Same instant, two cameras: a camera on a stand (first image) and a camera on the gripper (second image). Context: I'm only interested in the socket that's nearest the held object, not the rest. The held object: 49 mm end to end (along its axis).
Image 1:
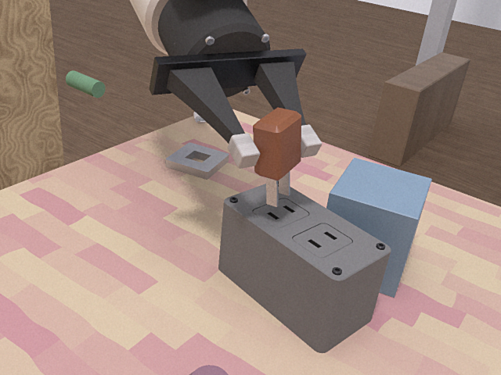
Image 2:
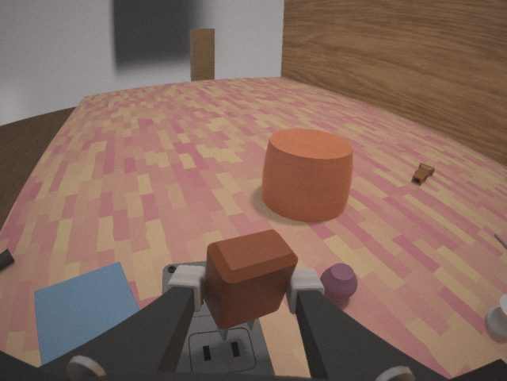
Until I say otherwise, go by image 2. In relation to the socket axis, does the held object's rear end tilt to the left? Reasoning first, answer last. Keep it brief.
Bottom at (235, 329)
30 mm back along its center line: (245, 287)
If it were straight, that would be at (233, 284)
The difference has a component of 11.2 px to the right
At about 2.99 px/mm, that's 11.2 / 2.99 = 3.7 mm
Its rear end leans asin(3.7 / 30) = 7° that way, so its bottom points to the left
So: No
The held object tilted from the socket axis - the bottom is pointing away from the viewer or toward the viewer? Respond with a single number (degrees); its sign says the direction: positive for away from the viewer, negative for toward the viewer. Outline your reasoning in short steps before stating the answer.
Bottom at (235, 329)
30 mm back along its center line: (245, 287)
If it were straight, that would be at (233, 284)
The difference has a component of 3.8 px toward the viewer
At about 2.27 px/mm, that's 3.8 / 2.27 = 1.7 mm
Its rear end leans asin(1.7 / 30) = 3° that way, so its bottom points away from the viewer
So: 3
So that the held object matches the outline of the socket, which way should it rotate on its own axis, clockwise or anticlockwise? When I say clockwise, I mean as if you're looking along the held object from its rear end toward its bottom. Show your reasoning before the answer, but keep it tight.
Across its bottom, its midline runs from (219, 335) to (250, 324)
Matched to the socket, that would run from (218, 331) to (252, 328)
So it's rolled about 15° anticlockwise
So: Clockwise
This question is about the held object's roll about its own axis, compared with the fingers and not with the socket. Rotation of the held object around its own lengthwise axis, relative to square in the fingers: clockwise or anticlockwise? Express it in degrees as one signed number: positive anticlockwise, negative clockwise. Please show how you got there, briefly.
Across its bottom, its midline runs from (219, 335) to (250, 324)
Square in the fingers, that would run from (218, 327) to (252, 331)
So it's rolled about 28° anticlockwise
So: 28
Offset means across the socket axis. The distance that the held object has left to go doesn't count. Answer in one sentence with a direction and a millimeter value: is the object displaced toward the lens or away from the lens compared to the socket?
It is displaced 3.6 mm away from the lens.
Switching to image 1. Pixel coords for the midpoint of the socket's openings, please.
(281, 212)
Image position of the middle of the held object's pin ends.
(278, 199)
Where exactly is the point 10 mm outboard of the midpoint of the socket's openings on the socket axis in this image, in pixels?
(283, 197)
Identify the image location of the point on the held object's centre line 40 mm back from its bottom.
(277, 133)
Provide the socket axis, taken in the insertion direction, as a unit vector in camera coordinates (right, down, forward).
[-0.10, 0.86, 0.50]
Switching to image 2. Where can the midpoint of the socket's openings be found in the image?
(221, 351)
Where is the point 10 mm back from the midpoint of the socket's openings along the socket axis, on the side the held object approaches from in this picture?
(219, 340)
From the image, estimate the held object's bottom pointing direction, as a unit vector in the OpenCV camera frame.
[-0.16, 0.83, 0.53]
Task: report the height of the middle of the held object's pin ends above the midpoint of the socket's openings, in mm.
12.3 mm
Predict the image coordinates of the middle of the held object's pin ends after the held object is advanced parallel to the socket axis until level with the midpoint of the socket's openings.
(236, 343)
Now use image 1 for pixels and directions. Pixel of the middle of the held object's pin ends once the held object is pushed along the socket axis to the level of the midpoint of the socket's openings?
(275, 218)
